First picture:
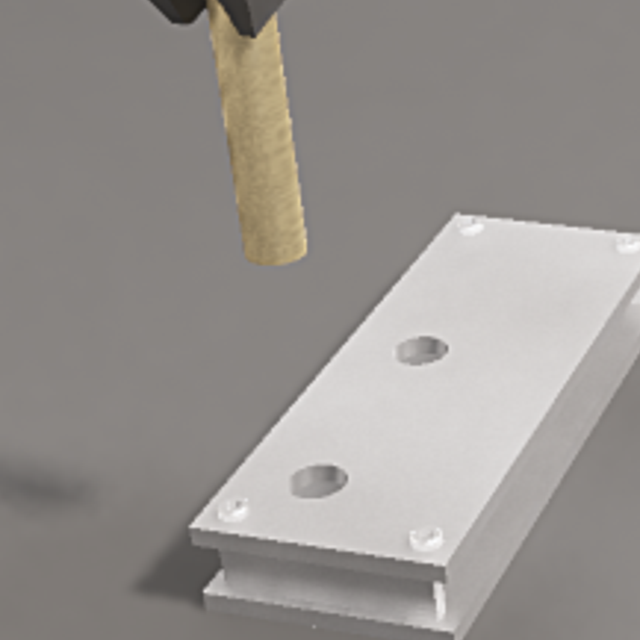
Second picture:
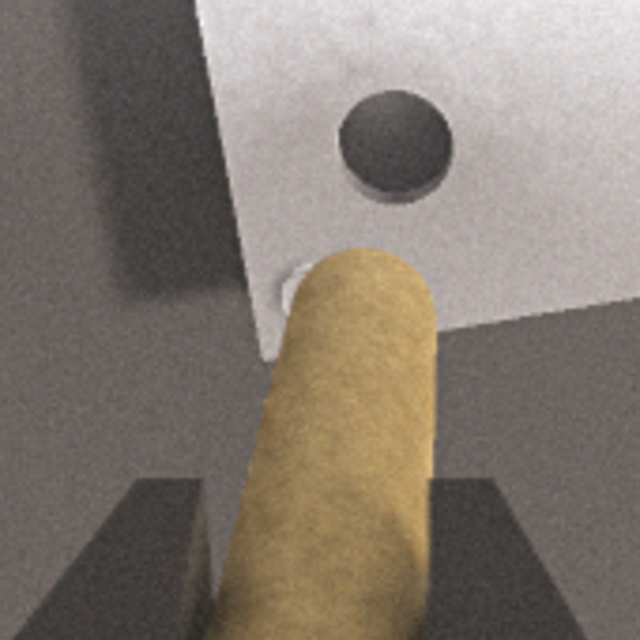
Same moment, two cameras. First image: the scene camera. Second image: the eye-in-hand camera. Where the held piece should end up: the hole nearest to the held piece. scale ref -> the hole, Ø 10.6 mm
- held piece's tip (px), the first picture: (275, 251)
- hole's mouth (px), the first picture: (317, 481)
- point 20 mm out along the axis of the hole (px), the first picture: (301, 384)
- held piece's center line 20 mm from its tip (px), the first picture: (259, 139)
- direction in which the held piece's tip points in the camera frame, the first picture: [0.00, 0.87, 0.49]
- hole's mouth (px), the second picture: (395, 147)
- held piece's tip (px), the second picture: (362, 320)
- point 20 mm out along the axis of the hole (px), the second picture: (389, 214)
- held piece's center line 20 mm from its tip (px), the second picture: (347, 431)
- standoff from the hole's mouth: 45.3 mm
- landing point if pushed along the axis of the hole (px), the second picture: (382, 142)
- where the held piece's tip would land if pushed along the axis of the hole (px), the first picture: (313, 478)

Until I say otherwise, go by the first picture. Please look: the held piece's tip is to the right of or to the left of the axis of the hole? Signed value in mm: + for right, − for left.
-0.6

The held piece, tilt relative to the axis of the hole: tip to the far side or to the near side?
near side

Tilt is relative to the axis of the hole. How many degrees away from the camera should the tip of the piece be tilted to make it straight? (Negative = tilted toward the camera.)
2°

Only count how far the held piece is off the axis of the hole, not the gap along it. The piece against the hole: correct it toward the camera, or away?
toward the camera

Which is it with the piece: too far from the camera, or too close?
Too far from the camera, 1.1 mm.

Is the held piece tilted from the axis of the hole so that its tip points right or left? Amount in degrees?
1 degree left

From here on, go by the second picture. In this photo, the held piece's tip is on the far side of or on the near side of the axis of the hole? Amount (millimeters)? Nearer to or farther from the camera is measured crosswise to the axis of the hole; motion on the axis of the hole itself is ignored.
0.3 mm to the near side

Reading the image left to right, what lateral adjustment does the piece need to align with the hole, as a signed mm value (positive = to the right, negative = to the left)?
+1.2 mm

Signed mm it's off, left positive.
1.2 mm
